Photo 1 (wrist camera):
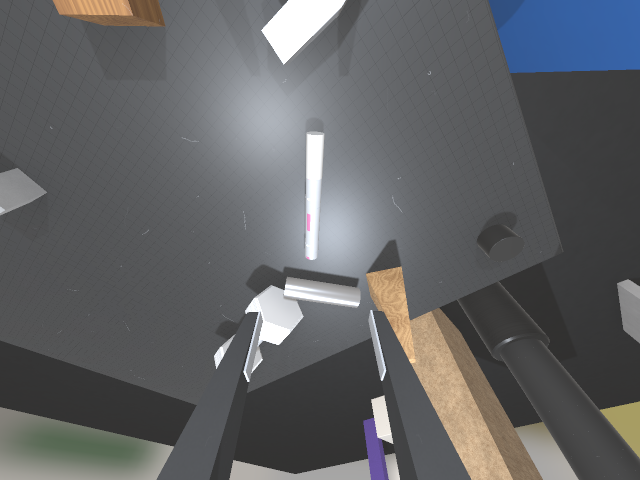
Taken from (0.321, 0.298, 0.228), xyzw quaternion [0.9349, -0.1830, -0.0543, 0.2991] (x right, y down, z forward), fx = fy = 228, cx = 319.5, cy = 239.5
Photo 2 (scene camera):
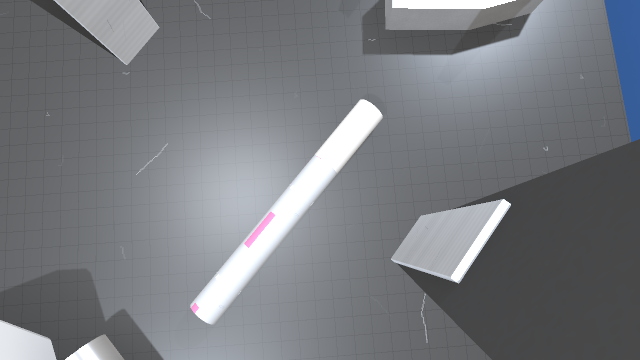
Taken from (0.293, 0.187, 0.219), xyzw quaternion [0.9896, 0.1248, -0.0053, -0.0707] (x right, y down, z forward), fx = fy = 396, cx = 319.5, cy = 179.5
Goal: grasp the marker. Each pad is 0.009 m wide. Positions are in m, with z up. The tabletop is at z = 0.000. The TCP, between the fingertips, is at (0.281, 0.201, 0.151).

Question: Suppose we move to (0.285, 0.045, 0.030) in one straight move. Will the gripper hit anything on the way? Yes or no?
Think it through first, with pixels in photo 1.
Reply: Path of the gripper's tip: (315, 315) to (364, 305)
Height above the table: 0.151 m to 0.030 m
After 0.160 m, a finger hits the pyramid at (389, 308).
Answer: Yes
